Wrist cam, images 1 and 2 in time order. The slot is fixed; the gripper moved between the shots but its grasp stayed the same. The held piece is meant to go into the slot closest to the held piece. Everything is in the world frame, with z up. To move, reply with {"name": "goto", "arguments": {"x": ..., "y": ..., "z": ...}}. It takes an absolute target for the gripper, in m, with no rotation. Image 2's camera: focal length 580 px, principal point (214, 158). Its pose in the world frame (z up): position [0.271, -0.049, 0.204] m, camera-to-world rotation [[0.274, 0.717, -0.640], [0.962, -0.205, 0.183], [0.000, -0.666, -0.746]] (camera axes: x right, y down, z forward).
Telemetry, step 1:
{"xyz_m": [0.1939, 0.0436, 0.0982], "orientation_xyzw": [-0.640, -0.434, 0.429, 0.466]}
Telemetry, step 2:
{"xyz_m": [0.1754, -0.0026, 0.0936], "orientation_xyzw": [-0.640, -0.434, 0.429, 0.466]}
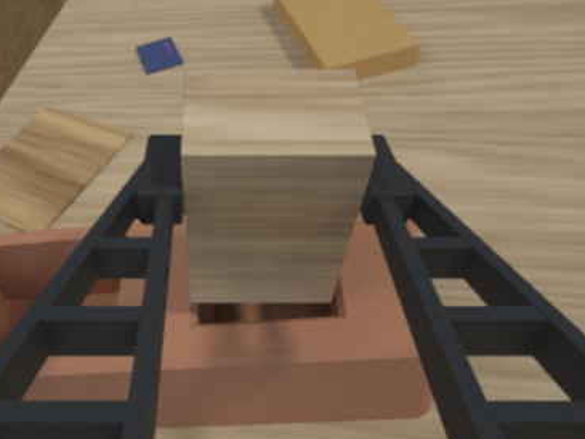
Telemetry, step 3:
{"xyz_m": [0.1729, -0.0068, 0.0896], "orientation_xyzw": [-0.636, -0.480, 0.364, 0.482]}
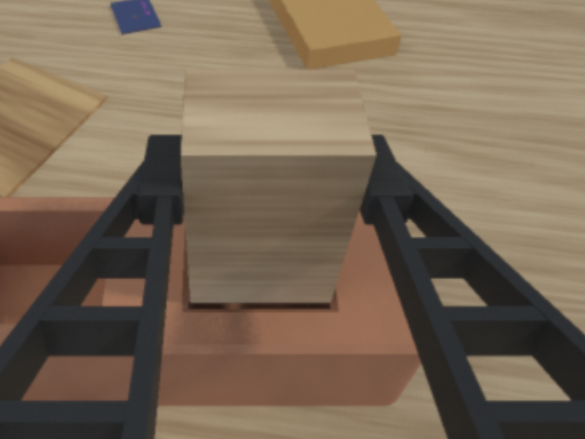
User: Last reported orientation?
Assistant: [-0.636, -0.480, 0.364, 0.482]
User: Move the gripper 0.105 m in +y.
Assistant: {"name": "goto", "arguments": {"x": 0.1729, "y": 0.0982, "z": 0.0896}}
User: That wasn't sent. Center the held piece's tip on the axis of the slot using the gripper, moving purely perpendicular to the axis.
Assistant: {"name": "goto", "arguments": {"x": 0.1728, "y": -0.0069, "z": 0.0896}}
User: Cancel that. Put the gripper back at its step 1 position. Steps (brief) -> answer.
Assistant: Now at [0.1729, -0.0068, 0.0896]
Move by [0.0210, 0.0504, 0.0086]
x: 0.1729 + 0.0210 = 0.1939
y: -0.0068 + 0.0504 = 0.0436
z: 0.0896 + 0.0086 = 0.0982
So: {"name": "goto", "arguments": {"x": 0.1939, "y": 0.0436, "z": 0.0982}}
